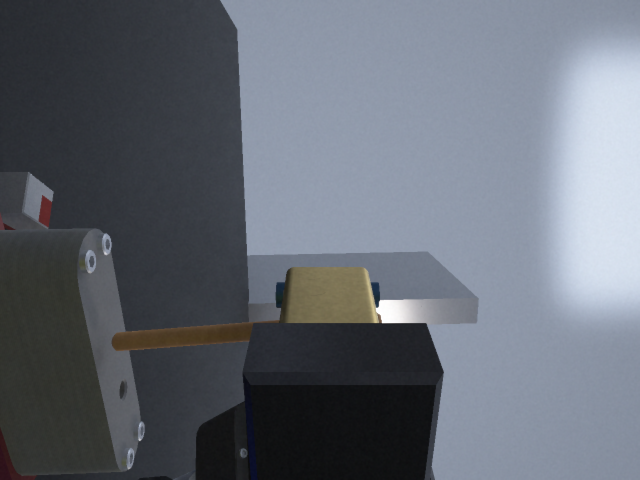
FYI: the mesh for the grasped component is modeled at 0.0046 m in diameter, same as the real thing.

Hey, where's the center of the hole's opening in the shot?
(123, 389)
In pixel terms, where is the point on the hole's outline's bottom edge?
(122, 398)
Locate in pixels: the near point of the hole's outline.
(120, 390)
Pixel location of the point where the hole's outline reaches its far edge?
(126, 389)
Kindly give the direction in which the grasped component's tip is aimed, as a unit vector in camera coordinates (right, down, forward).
[-1.00, 0.08, 0.03]
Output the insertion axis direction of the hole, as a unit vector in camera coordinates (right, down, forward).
[-1.00, 0.02, -0.04]
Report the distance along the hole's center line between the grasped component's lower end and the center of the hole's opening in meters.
0.0028 m
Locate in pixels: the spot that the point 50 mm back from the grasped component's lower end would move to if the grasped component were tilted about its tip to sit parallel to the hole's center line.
(314, 336)
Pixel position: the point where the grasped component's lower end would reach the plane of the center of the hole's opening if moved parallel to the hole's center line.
(103, 342)
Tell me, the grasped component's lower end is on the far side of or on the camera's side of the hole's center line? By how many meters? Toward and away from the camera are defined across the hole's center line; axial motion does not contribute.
camera's side, 0.0166 m
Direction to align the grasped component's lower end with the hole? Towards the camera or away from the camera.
away
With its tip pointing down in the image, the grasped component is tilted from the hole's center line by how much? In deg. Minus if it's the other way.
2
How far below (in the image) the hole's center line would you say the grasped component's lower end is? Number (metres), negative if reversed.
-0.0123
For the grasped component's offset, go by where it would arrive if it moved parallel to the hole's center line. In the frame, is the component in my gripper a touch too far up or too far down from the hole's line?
up
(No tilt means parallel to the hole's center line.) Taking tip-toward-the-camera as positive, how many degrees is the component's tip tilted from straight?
-5 degrees
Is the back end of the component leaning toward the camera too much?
Yes
